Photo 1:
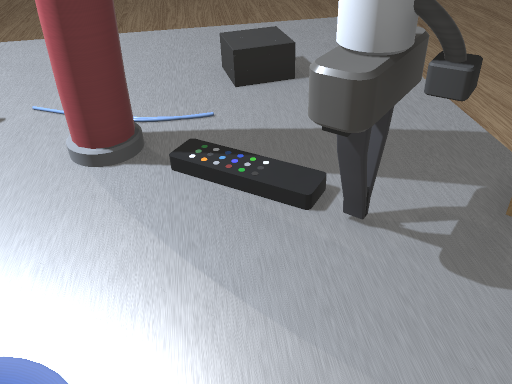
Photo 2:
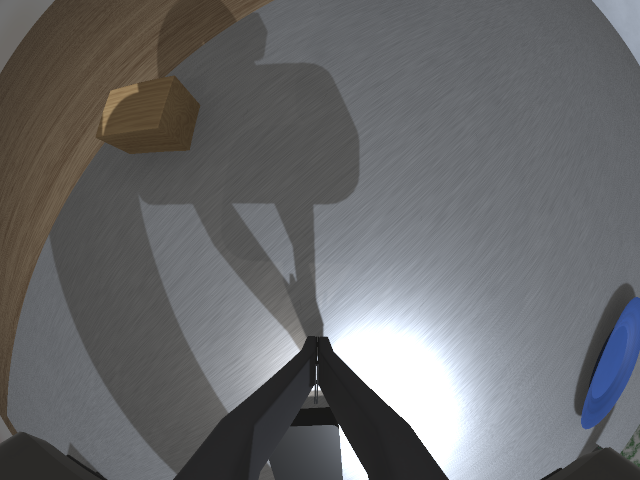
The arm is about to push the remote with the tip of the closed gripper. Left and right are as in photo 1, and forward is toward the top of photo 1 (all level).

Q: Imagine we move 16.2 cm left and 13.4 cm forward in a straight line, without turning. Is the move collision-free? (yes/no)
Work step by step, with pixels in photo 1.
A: Path of the gripper's tip: (355, 212) to (198, 147)
Height above the table: 0.7 cm to 0.7 cm
After 3.3 cm, a finger hits the remote at (313, 191).
Answer: no
